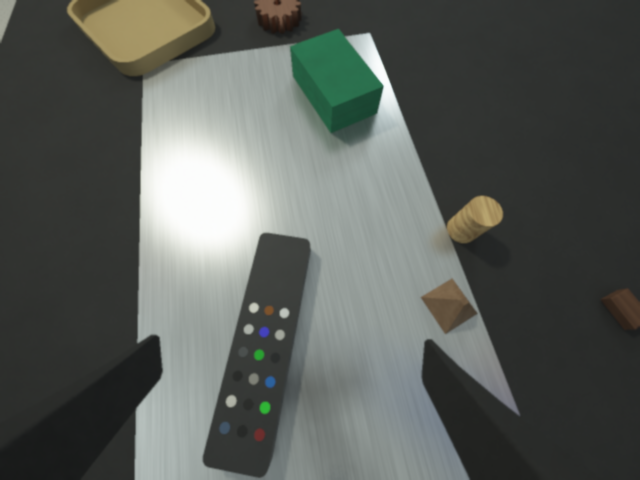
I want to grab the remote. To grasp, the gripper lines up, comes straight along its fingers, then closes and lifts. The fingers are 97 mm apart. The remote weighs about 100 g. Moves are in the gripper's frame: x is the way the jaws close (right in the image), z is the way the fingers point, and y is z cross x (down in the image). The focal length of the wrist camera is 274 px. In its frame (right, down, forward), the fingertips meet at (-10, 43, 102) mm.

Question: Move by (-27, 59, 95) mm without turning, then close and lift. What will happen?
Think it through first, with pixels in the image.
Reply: Open fingertips: (204, 351) and (333, 354)
Their height above the table: 12 mm
Way in: clear.
The fingers overlap it by 11 mm from their tips.
Width at the pads: 45 mm
Once gripped, the pads press on it about 5° from head-on.
Weight: about 100 g
Center of mass: (265, 337)
The pads can hold that.
Answer: It's held firmly, and lifts cleanly.
